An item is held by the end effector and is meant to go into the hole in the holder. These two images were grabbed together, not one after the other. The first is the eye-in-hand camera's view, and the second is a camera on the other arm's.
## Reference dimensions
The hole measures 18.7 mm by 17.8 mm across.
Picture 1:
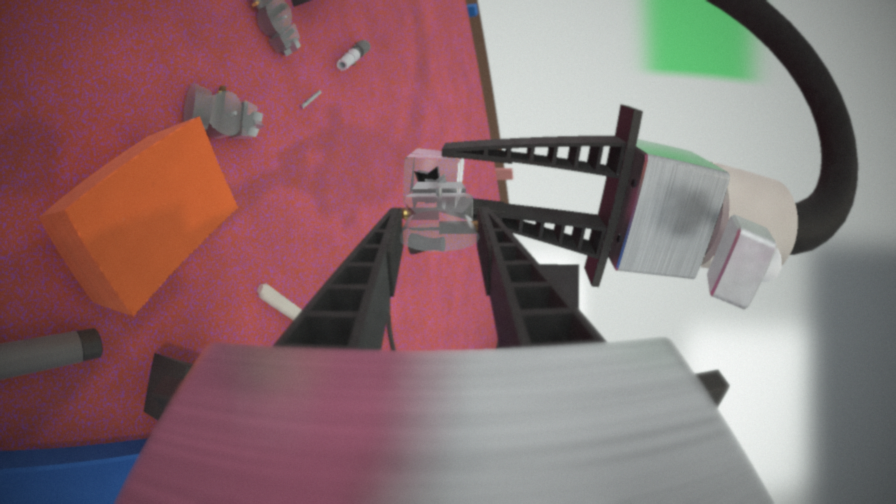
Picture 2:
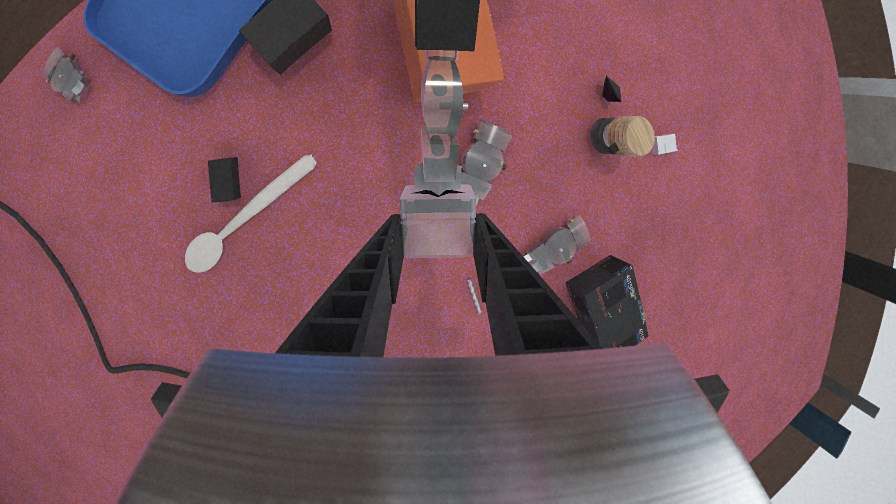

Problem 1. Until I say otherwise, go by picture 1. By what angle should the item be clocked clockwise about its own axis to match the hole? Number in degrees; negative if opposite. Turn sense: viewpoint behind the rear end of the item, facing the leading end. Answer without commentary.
+4
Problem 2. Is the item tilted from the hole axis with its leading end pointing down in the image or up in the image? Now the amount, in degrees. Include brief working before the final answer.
Leading end at (439, 188)
50 mm back along its center line: (439, 223)
If it were straight, that would be at (414, 224)
The difference has a component of 1.8 px up in the image
At about 2.19 px/mm, that's 1.8 / 2.19 = 0.8 mm
Its rear end leans asin(0.8 / 50) = 1° that way, so its leading end points down in the image
Answer: 1° down
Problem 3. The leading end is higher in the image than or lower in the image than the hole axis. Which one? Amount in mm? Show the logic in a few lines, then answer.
Leading end at (439, 188), hole at (429, 184)
Gap along the axis ≈ 3.2 mm
Pushed straight in, it lands at (440, 186)
Its miss has a component of 1.3 px down in the image
Scale that way ≈ 1.74 px/mm
Offset = 1.3 / 1.74 = 0.7 mm
Answer: 0.7 mm lower
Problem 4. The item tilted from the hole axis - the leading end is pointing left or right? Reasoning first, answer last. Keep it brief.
Leading end at (439, 188)
50 mm back along its center line: (439, 223)
If it were straight, that would be at (414, 224)
The difference has a component of 23.9 px right
At about 2.32 px/mm, that's 23.9 / 2.32 = 10.3 mm
Its rear end leans asin(10.3 / 50) = 12° that way, so its leading end points left
Answer: Left
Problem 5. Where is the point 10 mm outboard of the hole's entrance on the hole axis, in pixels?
(425, 190)
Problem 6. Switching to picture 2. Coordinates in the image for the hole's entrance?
(438, 191)
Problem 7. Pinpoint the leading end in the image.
(437, 186)
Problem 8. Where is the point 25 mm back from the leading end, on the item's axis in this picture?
(439, 123)
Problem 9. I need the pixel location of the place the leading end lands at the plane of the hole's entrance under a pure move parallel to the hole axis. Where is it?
(437, 194)
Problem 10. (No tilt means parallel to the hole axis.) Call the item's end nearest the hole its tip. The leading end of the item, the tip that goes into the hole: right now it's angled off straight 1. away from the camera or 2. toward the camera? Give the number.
1
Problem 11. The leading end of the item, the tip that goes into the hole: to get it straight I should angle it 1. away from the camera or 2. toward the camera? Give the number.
2
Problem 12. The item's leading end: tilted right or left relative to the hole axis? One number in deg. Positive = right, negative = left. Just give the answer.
-2
